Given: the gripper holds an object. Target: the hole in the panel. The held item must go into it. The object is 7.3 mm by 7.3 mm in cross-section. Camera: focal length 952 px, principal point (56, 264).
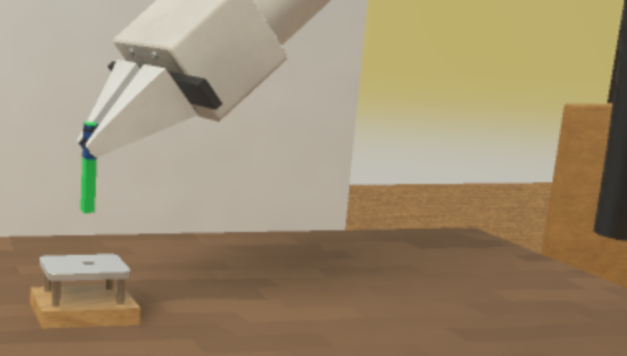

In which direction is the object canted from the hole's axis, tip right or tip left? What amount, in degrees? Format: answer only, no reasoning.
1° left
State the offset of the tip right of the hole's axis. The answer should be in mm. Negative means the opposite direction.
-1.8
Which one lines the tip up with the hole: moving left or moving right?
right
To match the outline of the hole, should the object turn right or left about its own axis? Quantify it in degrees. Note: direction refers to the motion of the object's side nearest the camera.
Can't tell exactly from this view: probably between 70° left and 2° left. I'd look again from closer, or from another side.
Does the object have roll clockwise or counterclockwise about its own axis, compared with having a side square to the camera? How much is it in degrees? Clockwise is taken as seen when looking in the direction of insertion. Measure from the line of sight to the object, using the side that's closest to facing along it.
Unclear from this view: probably between 34° clockwise and 34° counterclockwise. A closer look or another angle would help.
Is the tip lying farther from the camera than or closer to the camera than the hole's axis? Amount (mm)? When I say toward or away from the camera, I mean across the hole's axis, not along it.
Hard to tell from this view: somewhere between 8.0 mm closer and 10.0 mm farther. A closer look or another angle would help.
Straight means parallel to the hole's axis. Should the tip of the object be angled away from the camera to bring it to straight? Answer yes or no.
no
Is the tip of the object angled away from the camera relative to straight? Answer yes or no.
yes
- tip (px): (87, 211)
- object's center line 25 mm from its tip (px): (88, 174)
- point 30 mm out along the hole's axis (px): (90, 218)
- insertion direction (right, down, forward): [-0.02, 0.96, 0.26]
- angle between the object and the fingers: 53°
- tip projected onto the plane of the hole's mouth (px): (86, 263)
